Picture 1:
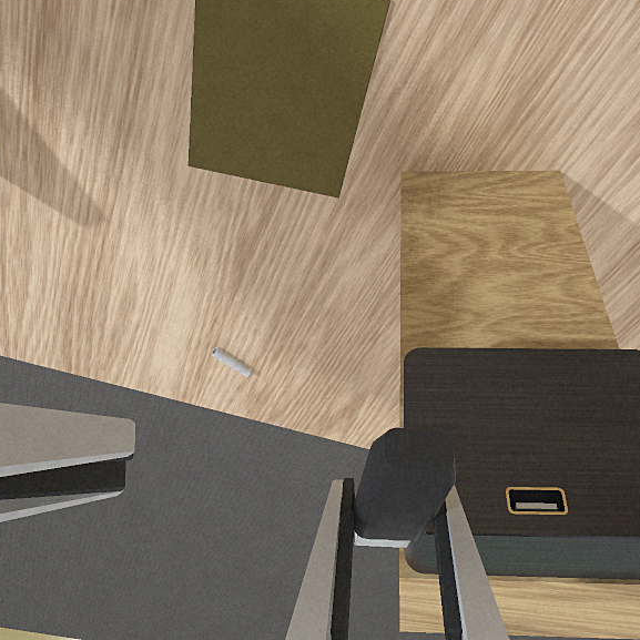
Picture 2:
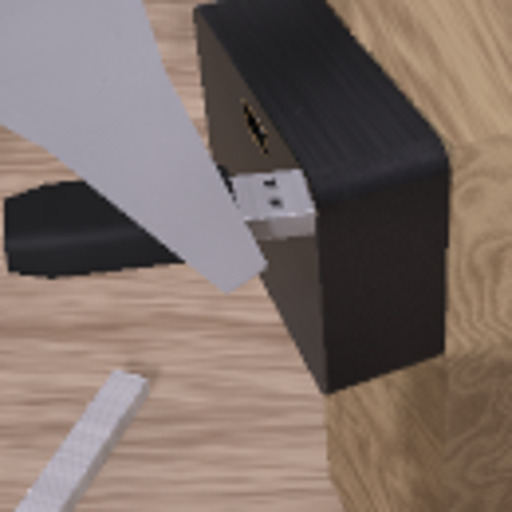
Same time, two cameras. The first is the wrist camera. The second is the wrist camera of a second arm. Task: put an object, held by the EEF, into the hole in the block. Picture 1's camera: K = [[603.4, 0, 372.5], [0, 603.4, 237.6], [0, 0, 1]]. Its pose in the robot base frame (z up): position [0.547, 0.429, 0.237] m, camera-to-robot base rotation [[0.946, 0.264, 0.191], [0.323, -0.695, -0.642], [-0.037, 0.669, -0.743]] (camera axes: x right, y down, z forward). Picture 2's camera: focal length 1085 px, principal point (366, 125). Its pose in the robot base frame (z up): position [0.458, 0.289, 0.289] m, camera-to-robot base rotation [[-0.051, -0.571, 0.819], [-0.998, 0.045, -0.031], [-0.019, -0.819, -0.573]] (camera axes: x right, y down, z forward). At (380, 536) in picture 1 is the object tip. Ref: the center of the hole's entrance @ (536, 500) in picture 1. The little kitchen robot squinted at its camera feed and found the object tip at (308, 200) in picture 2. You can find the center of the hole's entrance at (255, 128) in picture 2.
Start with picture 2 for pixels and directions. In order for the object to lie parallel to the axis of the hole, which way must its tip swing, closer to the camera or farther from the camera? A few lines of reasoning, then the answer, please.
If it were straight, the object would be seen about 75° from end-on
It's seen about 80° from end-on
Its tail end leans 80 - 75 = 5° farther from the camera, so its tip points closer to the camera
So: farther
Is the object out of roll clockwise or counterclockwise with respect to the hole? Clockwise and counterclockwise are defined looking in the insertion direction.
counterclockwise
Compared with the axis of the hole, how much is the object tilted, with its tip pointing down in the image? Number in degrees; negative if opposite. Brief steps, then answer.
Tip at (308, 200)
30 mm back along its center line: (115, 222)
If it were straight, that would be at (122, 254)
The difference has a component of 31.6 px up in the image
At about 6.6 px/mm, that's 31.6 / 6.6 = 4.8 mm
Its tail end leans asin(4.8 / 30) = 9° that way, so its tip points down in the image
So: 9
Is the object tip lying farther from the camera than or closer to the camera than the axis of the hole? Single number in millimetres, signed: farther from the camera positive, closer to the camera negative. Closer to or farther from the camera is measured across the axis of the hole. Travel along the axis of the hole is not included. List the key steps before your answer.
Picture 2: tip at (308, 200), hole at (255, 128)
Picture 1: tip at (380, 536), hole at (536, 500)
Let g be the gap along the axis, d the offset away from picture 2's camera, and s the offset downward in picture 2
s ≈ 14.6 mm
In picture 2 it looks -5.2 mm out along the axis: 0.97 g + 0.22 d - 0.01 s = -5.2
In picture 1 it looks -21.1 mm out along the axis: 0.46 g + 0.8 d + 0.4 s = -21.1
Solving: g = 2.8 mm, d = -35.3 mm
So: -35.3
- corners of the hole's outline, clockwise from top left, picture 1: (508, 489), (561, 490), (565, 512), (511, 511)
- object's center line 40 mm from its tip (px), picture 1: (412, 462)
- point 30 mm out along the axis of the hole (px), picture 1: (557, 435)
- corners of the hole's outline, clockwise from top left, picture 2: (244, 99), (265, 134), (268, 157), (246, 122)
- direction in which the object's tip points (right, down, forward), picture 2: [0.97, -0.10, 0.23]
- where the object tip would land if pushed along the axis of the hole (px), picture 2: (326, 195)
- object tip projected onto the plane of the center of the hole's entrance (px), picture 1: (381, 541)
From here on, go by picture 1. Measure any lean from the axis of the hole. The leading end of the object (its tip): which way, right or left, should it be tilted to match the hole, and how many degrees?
Right, 10°
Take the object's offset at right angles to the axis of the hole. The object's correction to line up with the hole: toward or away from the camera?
Away
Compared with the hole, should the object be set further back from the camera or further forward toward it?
Further back
